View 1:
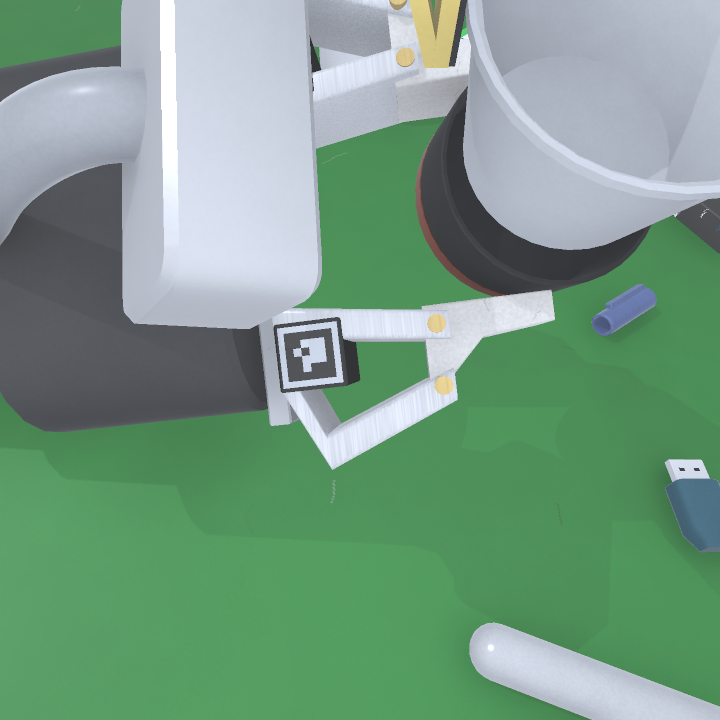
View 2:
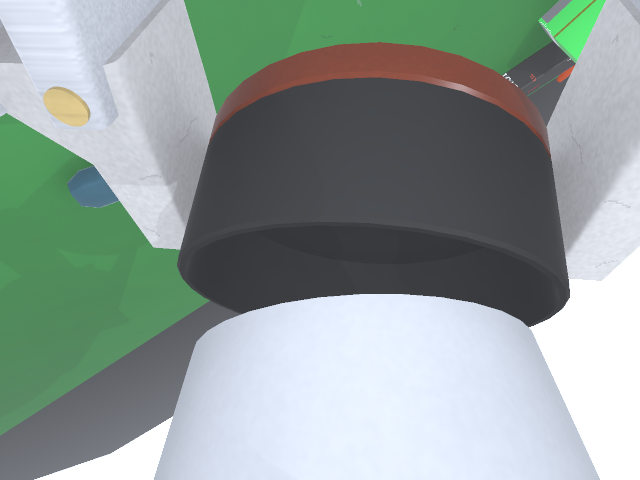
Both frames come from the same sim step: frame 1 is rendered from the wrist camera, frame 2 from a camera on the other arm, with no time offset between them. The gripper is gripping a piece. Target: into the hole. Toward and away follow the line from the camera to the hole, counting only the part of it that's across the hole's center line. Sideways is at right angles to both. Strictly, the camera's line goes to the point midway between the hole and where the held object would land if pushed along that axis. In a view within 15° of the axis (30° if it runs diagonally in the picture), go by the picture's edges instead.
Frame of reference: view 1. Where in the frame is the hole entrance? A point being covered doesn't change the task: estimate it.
(555, 167)
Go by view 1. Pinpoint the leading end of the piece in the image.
(566, 149)
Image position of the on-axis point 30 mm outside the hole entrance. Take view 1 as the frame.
(642, 103)
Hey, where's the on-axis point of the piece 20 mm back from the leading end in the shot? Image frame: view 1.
(608, 91)
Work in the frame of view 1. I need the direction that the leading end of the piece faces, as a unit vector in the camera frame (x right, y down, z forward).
[0.01, 0.13, 0.99]
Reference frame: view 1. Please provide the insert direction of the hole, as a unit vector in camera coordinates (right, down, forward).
[-0.15, 0.03, 0.99]
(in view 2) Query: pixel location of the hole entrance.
(361, 303)
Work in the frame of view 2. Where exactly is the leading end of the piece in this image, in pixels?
(359, 364)
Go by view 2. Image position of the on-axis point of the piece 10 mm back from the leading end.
(364, 445)
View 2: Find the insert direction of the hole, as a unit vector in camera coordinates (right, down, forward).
[0.11, -0.91, 0.41]
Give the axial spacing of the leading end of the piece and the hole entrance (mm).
9
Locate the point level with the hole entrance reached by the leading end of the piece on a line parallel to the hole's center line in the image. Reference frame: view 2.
(364, 298)
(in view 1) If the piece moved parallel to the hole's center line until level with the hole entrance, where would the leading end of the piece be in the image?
(545, 166)
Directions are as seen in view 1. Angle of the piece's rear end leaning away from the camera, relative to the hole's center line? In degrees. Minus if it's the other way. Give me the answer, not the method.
-4
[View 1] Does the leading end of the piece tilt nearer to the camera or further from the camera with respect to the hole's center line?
Further
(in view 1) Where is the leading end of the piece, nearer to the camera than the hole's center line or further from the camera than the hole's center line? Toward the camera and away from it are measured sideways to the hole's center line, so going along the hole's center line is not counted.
Nearer
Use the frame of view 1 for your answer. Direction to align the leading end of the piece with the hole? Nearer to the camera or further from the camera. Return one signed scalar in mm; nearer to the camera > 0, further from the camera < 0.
-2
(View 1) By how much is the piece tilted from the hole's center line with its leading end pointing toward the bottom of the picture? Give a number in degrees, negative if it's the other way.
10
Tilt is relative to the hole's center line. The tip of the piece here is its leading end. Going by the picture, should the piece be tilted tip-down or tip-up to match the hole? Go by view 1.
tip-up
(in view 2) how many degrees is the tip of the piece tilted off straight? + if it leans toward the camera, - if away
-9°
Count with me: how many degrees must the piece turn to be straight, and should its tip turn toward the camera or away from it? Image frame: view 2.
9 degrees, toward the camera.
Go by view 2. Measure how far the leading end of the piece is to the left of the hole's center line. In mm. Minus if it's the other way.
0
